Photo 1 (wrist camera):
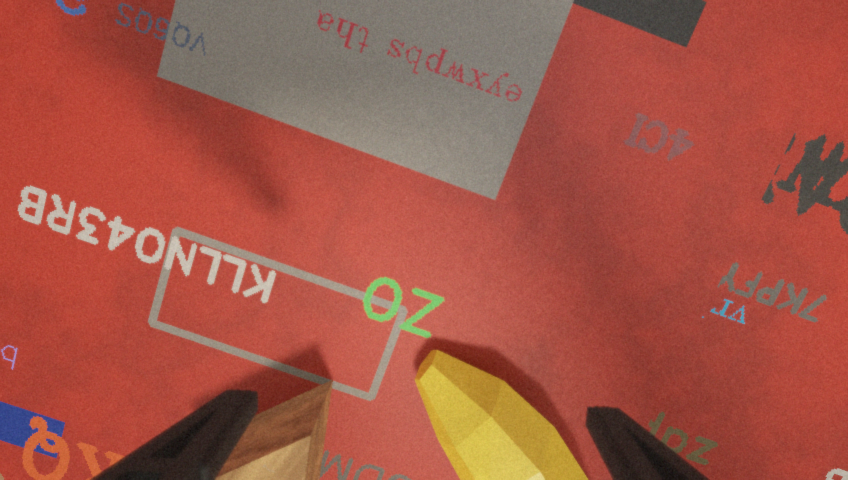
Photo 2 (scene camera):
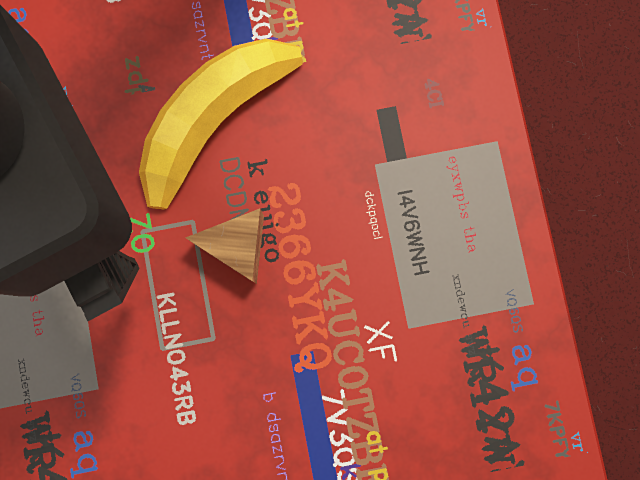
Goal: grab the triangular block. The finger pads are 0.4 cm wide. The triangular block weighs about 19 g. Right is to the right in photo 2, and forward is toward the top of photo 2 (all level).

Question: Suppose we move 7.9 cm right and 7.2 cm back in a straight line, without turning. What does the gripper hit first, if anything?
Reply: Nothing
